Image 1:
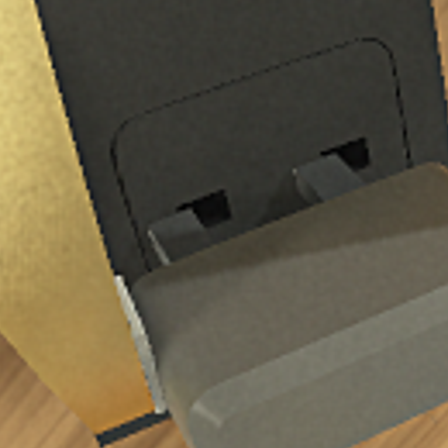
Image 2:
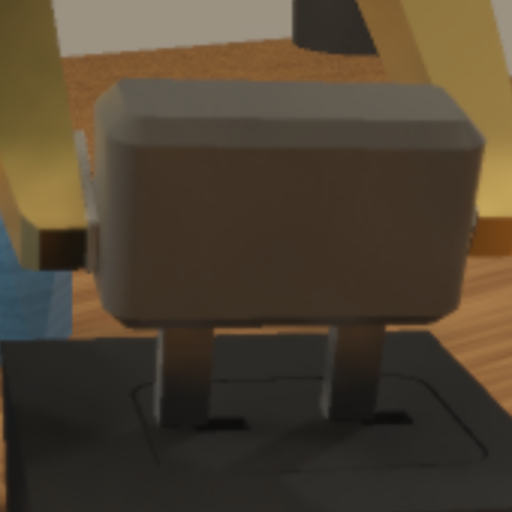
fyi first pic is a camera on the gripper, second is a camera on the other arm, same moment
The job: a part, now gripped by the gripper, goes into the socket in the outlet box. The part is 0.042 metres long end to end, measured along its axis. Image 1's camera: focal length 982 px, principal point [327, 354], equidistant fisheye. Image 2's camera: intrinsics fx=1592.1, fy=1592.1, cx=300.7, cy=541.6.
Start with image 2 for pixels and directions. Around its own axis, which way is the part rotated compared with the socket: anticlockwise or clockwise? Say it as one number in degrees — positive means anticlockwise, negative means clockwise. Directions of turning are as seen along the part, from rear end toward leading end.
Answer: 0
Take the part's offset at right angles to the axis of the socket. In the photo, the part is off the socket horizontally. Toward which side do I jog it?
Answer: The right side
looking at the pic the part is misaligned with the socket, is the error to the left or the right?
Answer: to the left
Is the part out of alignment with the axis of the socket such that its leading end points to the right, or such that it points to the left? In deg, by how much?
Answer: 3 deg left
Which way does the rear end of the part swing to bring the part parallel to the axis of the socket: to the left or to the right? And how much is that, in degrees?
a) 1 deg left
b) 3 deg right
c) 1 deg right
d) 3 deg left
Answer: d
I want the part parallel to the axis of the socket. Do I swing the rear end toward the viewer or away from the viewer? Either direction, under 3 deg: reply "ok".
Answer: Away
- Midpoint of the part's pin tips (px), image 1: [244, 197]
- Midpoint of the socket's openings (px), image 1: [276, 185]
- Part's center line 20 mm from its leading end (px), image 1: [305, 276]
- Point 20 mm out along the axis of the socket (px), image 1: [336, 240]
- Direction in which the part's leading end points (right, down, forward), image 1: [-0.44, -0.60, 0.67]
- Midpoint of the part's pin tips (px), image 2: [264, 418]
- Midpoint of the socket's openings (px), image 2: [303, 421]
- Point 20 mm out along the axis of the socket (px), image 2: [311, 271]
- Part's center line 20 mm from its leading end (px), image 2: [277, 276]
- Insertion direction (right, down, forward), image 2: [-0.05, 0.91, 0.42]
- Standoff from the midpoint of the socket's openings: 0.5 mm
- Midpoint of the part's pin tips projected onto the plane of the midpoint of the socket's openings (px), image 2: [264, 422]
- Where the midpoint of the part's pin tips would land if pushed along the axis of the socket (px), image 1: [243, 196]
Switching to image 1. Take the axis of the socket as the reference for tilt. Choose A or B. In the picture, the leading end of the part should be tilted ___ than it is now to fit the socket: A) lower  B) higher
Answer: A
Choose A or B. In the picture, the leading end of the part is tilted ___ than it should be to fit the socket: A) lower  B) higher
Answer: B
